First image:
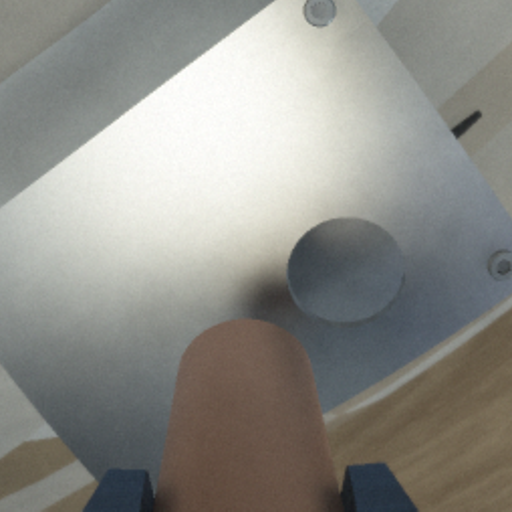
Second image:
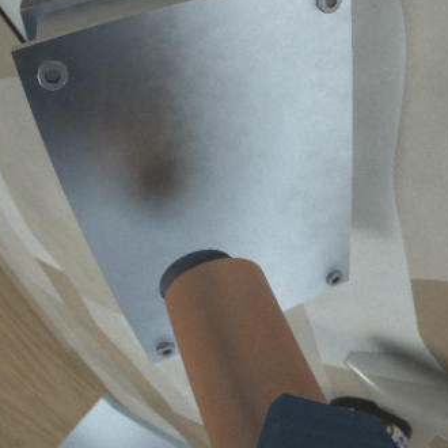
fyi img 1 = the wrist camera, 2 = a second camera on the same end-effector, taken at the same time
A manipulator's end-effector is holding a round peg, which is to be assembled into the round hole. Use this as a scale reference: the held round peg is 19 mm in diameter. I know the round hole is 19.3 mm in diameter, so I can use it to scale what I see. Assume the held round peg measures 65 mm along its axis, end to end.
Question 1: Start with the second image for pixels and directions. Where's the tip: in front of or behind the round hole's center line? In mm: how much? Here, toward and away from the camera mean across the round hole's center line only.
17.0 mm in front
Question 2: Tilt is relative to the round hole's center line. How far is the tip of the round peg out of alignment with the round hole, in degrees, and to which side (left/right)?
5 degrees, right
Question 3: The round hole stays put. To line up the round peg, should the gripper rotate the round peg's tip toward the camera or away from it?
Rotate the tip 6° away from the camera.
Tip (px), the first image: [245, 378]
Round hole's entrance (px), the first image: [346, 274]
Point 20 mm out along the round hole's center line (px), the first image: [347, 322]
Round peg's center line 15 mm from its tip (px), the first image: [246, 433]
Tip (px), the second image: [215, 291]
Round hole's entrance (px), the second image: [198, 280]
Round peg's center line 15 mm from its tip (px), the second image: [242, 361]
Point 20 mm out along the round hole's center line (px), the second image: [230, 344]
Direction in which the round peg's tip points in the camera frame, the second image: [-0.37, -0.56, 0.74]
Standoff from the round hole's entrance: 18.7 mm
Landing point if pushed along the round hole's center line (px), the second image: [184, 228]
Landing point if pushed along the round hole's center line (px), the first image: [259, 327]
